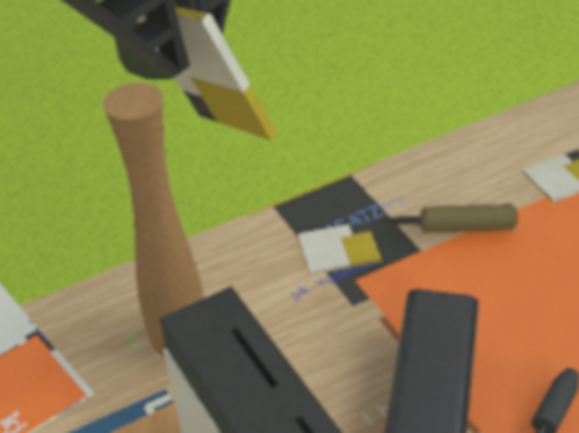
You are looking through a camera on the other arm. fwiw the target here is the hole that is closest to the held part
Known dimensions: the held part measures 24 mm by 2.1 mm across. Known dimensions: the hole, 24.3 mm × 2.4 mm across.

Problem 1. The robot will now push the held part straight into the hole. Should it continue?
Not yet. Swing the held part's rear end 21° right, pivoting on its leading end. Turn it 17° clockwise, as seen from its rear end. Shift the held part 2.0 mm left and 2.7 mm farther from the camera. Then slide it straight in.

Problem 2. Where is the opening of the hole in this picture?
(253, 356)

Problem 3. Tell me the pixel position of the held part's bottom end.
(237, 125)

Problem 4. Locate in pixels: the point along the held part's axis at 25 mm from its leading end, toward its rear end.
(183, 36)

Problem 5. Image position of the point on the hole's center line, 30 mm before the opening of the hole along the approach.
(245, 284)

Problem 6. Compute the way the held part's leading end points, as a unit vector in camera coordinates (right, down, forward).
[0.40, 0.61, 0.69]

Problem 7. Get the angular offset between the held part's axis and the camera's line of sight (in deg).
55°

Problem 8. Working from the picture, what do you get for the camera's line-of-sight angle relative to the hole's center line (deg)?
39°

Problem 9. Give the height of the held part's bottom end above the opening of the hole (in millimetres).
83.0 mm

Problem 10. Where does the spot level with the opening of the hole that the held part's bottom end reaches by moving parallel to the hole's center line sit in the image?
(261, 363)

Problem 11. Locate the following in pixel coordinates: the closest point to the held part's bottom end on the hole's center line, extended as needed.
(227, 119)
